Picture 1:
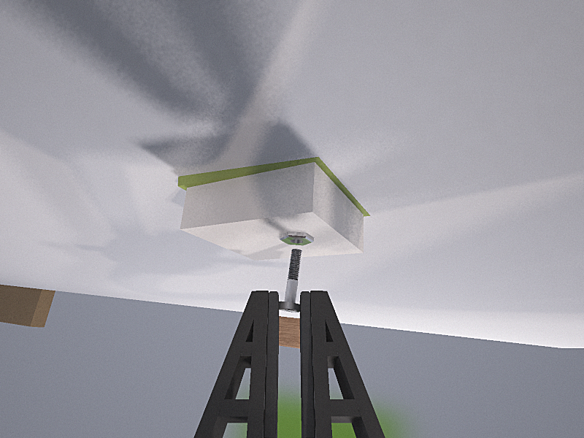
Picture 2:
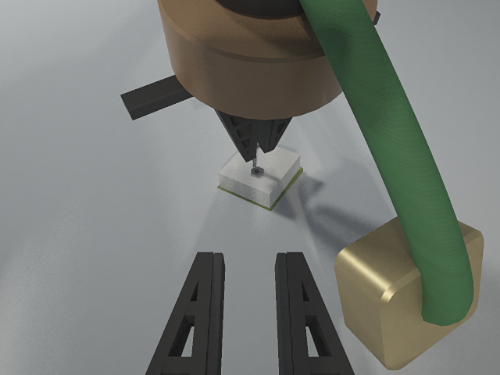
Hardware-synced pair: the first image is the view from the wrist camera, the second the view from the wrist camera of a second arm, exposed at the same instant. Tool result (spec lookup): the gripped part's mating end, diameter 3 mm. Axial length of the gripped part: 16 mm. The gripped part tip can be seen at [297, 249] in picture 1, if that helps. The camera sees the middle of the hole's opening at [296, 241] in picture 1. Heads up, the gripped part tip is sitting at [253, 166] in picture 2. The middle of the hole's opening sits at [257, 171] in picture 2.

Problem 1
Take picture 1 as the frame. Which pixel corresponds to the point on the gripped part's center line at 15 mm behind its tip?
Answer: [289, 306]
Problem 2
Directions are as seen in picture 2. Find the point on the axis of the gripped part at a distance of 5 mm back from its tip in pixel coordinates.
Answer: [254, 159]
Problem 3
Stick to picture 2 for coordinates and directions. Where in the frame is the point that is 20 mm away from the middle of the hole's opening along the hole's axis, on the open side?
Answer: [255, 144]
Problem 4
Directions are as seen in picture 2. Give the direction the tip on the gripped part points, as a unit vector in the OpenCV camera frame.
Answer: [-0.01, 0.72, 0.69]
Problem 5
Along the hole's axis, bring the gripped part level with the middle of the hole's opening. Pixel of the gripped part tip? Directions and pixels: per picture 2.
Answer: [254, 168]
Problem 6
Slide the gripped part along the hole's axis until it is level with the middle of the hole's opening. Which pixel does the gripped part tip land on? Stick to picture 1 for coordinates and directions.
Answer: [297, 244]
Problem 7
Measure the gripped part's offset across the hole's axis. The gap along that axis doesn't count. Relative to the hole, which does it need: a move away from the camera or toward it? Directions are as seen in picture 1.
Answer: toward
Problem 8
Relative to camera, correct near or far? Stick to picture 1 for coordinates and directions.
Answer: Near
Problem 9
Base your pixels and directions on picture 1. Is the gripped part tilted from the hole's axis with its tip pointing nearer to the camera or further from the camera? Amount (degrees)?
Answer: 0 degrees
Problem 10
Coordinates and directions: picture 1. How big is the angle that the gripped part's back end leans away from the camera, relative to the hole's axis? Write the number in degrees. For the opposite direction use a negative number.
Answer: 0
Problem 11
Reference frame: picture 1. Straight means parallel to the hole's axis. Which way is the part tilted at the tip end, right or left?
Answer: Right
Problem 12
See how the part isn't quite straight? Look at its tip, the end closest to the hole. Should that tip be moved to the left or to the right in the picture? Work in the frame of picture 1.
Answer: Left
